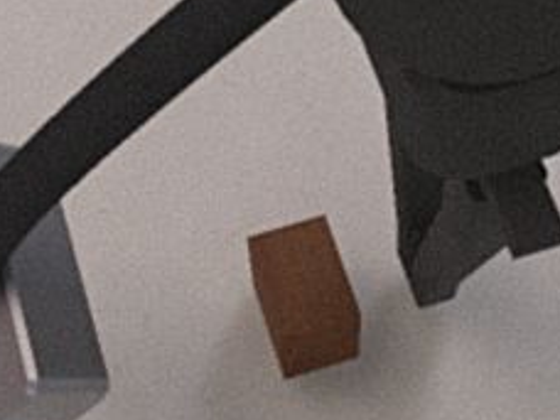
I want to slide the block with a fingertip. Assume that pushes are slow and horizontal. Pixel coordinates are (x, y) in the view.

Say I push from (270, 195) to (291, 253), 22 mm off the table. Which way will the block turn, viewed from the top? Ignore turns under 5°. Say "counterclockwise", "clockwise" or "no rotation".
no rotation
